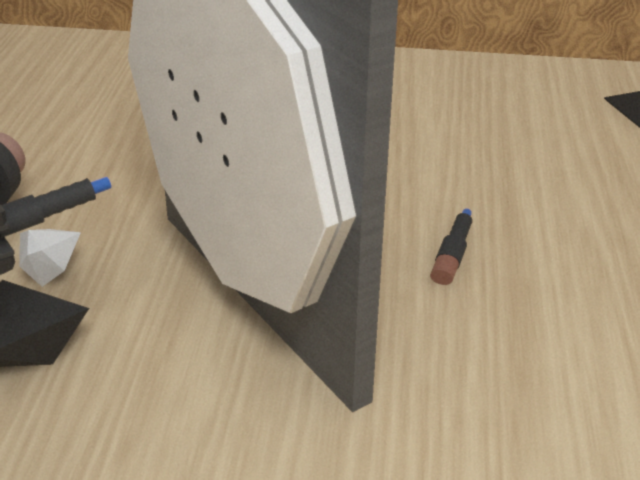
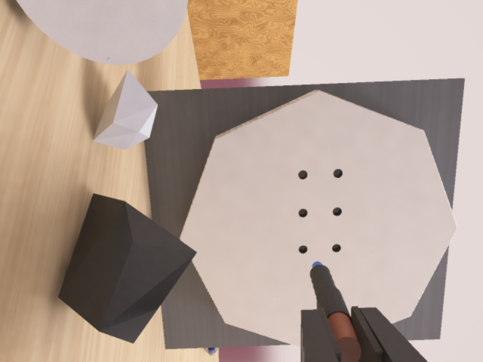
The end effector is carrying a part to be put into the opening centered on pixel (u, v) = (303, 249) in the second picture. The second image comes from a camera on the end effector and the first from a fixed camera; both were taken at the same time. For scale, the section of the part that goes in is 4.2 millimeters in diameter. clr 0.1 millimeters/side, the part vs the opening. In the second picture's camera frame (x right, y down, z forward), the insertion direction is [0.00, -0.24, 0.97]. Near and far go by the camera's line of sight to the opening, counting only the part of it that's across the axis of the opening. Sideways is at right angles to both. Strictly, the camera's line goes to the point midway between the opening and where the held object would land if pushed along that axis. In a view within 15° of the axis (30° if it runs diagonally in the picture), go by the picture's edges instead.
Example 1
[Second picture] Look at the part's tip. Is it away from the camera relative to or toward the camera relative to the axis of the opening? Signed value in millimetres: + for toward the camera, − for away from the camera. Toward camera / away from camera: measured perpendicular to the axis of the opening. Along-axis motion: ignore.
9.8
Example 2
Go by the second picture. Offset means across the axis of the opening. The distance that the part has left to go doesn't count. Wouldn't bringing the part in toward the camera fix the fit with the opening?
No
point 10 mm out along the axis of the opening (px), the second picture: (306, 258)
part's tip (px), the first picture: (108, 182)
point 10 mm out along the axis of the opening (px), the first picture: (200, 169)
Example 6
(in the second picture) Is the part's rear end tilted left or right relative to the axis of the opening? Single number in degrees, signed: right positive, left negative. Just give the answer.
-2
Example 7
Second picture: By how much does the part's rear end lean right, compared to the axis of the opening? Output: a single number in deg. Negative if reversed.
-2
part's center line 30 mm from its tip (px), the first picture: (21, 214)
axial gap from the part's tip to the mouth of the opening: 38.6 mm
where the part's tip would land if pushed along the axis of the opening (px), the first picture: (211, 149)
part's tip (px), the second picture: (317, 266)
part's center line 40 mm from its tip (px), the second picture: (338, 330)
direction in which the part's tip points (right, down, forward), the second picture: [0.04, -0.24, 0.97]
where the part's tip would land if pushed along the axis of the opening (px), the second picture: (301, 229)
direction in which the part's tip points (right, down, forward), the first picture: [0.82, -0.36, 0.44]
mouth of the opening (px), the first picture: (226, 160)
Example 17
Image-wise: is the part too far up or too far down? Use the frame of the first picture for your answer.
Too far up
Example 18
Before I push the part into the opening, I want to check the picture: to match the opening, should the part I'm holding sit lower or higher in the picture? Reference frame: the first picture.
lower
